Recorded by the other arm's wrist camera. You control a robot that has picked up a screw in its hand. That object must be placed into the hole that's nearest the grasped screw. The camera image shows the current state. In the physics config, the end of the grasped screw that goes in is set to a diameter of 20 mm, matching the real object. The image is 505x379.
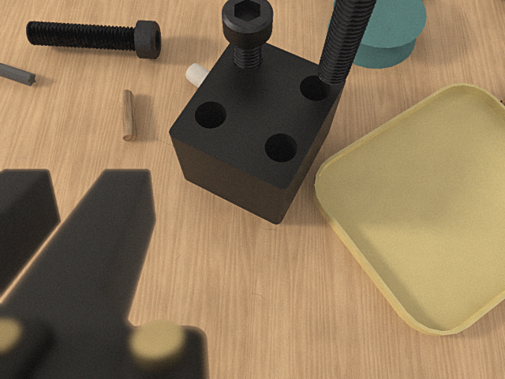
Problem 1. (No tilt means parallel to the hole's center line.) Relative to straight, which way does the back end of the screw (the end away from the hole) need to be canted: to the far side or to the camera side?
Far side

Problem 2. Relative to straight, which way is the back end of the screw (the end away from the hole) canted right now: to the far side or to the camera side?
Camera side

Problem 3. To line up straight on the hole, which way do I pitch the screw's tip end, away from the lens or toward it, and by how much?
Toward the lens, 2°

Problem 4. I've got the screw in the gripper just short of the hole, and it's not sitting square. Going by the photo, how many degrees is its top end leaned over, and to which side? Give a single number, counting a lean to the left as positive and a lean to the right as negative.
-2°

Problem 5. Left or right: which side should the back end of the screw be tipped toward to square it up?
Left

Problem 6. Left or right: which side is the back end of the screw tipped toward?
Right

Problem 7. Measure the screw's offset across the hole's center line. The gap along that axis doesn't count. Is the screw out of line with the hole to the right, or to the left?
right

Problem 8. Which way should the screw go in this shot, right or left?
It should go left.

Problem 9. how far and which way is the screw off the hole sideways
8 mm right

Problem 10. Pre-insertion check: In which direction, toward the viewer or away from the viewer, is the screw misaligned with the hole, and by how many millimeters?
Away from the viewer, 5 mm
